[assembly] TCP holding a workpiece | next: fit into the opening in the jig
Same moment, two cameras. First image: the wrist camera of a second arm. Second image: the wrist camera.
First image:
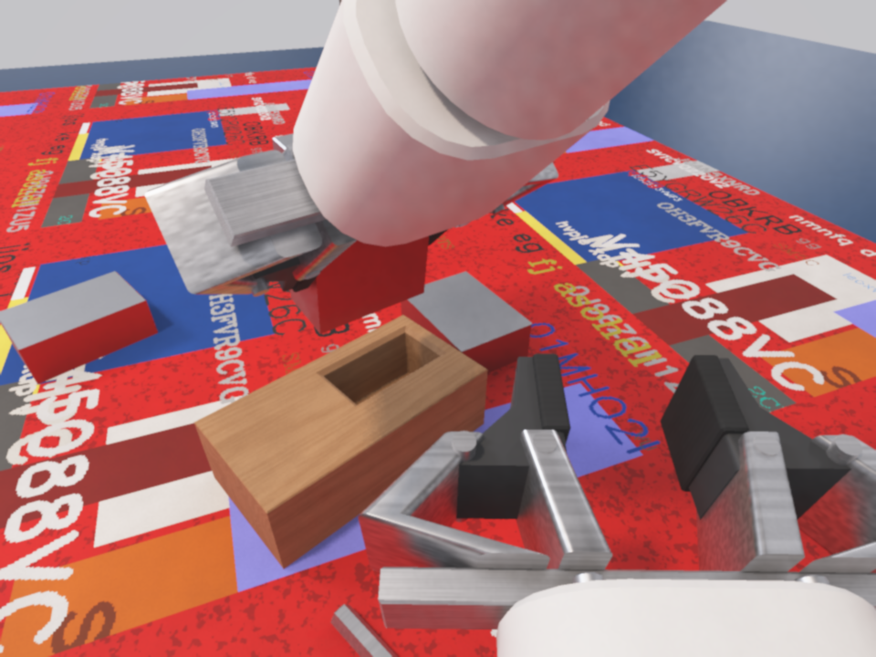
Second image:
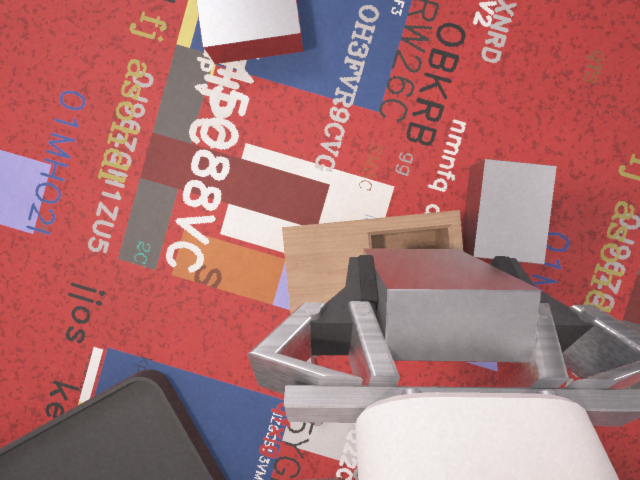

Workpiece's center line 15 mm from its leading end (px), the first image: (358, 263)
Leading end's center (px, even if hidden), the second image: (409, 271)
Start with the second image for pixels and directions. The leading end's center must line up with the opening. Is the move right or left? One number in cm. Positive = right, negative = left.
1.17
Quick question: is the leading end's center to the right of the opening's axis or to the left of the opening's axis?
Left
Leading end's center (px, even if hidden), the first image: (359, 296)
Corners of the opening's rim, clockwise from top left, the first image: (322, 372), (405, 328), (440, 352), (356, 401)
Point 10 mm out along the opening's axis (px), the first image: (381, 344)
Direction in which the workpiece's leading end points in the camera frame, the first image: [-0.09, 0.73, 0.67]
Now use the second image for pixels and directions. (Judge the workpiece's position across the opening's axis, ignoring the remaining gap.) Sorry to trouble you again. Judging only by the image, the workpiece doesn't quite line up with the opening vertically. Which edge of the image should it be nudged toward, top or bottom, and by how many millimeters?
Top, 6.4 mm
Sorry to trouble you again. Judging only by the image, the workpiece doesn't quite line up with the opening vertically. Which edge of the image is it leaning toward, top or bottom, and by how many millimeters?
Bottom, 6.4 mm
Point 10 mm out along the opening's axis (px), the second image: (416, 253)
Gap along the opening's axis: 4.17 cm
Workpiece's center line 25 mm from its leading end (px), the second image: (425, 288)
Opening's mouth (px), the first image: (382, 362)
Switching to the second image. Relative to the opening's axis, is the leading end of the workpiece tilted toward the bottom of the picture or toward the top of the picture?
Up
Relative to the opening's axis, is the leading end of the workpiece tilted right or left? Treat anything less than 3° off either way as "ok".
ok
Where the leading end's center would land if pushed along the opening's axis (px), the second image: (391, 263)
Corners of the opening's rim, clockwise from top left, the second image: (371, 235), (449, 227), (452, 268), (375, 276)
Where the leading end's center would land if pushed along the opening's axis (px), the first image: (367, 381)
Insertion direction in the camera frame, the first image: [0.00, 0.80, 0.59]
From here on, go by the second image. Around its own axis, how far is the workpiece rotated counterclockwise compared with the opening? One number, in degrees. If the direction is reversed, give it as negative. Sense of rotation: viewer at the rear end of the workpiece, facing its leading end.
-5.9
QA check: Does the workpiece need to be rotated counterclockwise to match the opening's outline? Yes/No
Yes
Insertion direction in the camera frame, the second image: [0.02, -0.03, 1.00]
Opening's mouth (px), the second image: (412, 252)
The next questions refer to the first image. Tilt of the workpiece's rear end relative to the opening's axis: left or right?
Right
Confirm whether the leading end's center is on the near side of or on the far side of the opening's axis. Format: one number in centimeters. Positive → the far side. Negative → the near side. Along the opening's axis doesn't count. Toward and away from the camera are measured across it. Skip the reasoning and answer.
-1.13
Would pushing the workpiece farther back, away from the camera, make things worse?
No
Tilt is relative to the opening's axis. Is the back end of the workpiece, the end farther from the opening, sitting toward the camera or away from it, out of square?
Toward the camera
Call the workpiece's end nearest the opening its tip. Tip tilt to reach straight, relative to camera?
6.6° toward the camera.
